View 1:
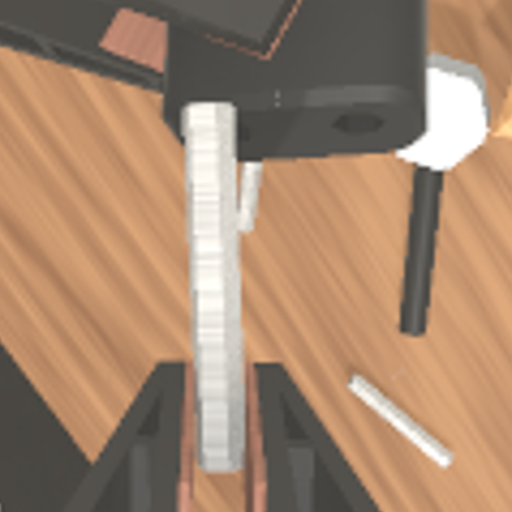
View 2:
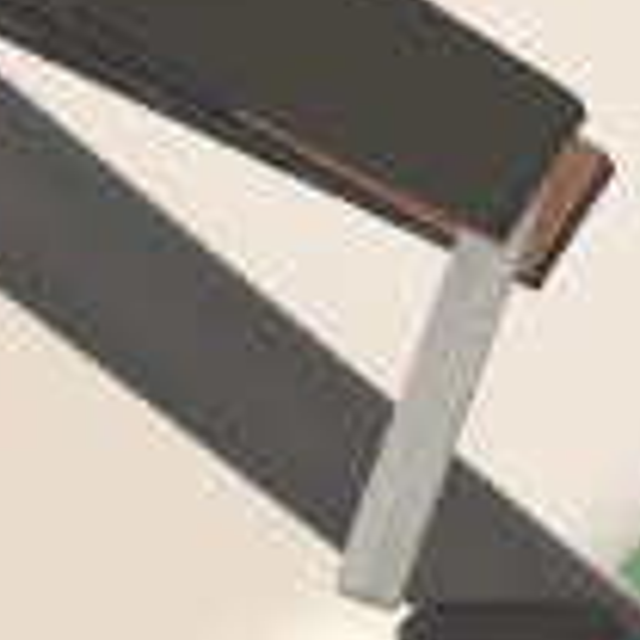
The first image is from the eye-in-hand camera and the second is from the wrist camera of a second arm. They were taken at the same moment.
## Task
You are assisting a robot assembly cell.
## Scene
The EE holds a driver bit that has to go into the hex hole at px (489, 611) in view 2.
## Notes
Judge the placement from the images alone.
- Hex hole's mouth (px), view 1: (229, 132)
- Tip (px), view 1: (207, 104)
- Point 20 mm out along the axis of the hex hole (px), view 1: (224, 264)
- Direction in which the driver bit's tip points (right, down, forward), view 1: [-0.04, -1.00, -0.05]
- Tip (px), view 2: (364, 600)
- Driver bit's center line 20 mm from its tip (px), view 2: (435, 402)
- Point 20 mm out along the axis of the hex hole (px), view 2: (490, 401)
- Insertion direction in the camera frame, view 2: [0.00, 0.99, -0.14]
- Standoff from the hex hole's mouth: 1.0 mm
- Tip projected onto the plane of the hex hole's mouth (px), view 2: (364, 611)
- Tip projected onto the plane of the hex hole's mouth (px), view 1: (208, 98)
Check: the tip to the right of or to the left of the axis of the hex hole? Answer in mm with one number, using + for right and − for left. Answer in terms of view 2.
-11.6
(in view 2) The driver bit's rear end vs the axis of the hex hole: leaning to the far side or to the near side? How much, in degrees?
Near side, 1 degree
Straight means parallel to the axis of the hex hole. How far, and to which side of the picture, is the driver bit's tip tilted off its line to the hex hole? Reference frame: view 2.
19° to the left
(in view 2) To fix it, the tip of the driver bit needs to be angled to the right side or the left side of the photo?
It needs to be angled to the right side.
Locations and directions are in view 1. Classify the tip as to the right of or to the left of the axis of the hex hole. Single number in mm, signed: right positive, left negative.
-3.1
